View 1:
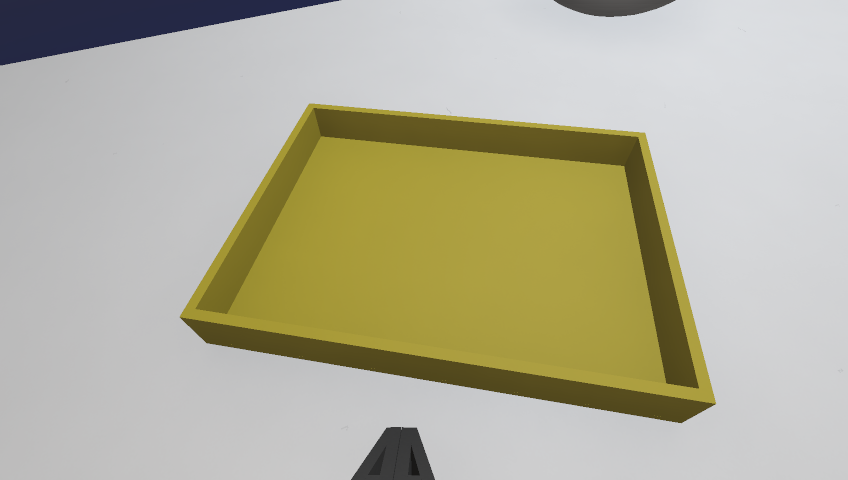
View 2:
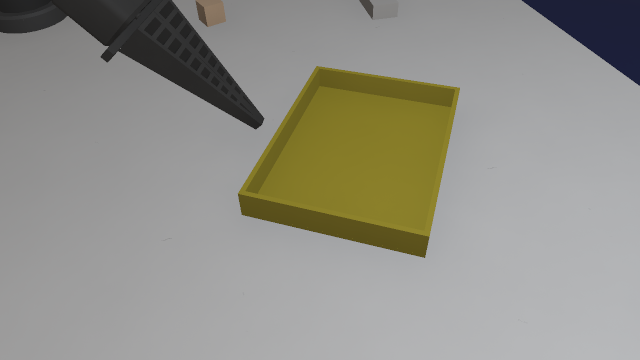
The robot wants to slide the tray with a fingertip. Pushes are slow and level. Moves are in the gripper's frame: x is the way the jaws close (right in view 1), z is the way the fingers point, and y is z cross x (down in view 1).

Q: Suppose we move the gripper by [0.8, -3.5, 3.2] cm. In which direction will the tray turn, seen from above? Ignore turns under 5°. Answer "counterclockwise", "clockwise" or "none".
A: none
